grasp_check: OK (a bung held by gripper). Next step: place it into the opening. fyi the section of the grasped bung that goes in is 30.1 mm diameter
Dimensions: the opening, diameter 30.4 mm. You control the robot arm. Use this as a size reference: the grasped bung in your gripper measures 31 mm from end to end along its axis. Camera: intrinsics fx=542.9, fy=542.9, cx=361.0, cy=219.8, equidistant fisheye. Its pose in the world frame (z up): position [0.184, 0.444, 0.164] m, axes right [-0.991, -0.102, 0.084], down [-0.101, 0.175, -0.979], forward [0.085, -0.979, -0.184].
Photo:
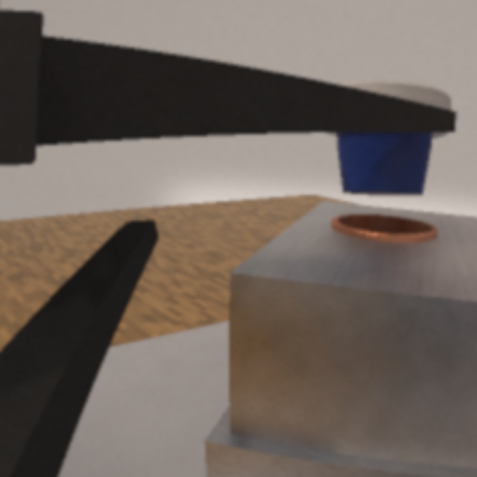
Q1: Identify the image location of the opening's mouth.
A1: (384, 223)
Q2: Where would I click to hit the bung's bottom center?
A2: (382, 193)
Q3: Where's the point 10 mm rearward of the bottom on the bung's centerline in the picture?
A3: (383, 162)
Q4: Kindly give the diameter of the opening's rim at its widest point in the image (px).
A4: 95
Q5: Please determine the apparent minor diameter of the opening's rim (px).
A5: 18
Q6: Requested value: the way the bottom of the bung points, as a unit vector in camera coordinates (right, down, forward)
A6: [-0.03, 1.00, 0.00]
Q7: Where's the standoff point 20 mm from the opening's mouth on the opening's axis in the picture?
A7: (390, 161)
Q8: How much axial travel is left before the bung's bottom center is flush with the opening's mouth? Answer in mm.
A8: 9.7 mm
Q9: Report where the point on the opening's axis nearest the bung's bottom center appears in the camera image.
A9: (387, 193)
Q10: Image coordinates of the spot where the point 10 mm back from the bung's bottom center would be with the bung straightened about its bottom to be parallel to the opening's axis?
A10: (385, 162)
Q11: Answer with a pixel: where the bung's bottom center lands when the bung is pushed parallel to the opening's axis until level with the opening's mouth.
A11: (380, 224)
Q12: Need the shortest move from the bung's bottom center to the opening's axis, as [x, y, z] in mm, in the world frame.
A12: [-1.5, -1.4, 0.0]
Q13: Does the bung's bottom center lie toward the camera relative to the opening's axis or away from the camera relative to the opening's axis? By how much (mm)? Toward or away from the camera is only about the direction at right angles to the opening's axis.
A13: Can't tell exactly from this view: probably between 5.0 mm toward and 11.0 mm away. A closer look or another angle would help.
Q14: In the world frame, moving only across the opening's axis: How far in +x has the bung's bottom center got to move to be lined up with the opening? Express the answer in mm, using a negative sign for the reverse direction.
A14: -1.5
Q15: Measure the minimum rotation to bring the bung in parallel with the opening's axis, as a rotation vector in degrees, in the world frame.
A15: [-10, -4, 0]
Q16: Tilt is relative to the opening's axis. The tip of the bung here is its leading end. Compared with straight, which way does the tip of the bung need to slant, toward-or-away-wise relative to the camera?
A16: Away from the camera
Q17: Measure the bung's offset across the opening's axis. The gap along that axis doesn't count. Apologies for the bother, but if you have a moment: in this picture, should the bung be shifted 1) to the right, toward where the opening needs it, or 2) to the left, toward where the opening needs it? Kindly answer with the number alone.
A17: 1
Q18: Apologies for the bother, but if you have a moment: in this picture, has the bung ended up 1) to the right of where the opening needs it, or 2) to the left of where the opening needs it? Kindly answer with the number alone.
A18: 2
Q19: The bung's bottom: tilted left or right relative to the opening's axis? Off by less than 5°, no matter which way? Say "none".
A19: none
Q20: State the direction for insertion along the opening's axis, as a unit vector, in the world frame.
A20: [0.00, 0.00, -1.00]
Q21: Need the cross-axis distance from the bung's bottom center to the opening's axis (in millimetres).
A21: 2.0
